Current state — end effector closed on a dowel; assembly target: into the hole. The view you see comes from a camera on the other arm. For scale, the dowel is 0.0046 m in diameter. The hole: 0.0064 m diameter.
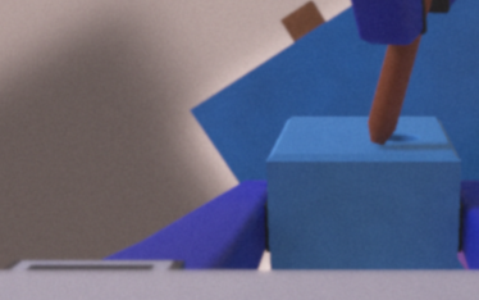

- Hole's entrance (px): (399, 137)
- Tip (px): (377, 142)
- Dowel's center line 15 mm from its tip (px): (402, 49)
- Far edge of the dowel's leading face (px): (377, 141)
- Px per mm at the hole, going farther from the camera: 1.2
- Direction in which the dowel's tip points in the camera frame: [-0.25, 0.94, 0.21]
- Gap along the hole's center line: 0.07 cm
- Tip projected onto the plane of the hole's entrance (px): (377, 147)
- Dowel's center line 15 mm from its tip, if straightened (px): (377, 46)
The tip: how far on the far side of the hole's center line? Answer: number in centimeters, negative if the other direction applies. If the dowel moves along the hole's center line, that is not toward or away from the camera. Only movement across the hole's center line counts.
-0.80
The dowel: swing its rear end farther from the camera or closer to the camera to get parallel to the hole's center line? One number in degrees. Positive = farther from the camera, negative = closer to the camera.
-3
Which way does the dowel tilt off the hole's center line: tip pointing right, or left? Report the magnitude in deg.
Left, 15°
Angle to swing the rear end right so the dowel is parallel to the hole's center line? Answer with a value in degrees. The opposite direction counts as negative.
-15
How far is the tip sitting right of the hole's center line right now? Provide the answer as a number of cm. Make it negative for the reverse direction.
-0.36
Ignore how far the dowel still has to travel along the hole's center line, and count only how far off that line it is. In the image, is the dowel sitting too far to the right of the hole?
No
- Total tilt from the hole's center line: 15°
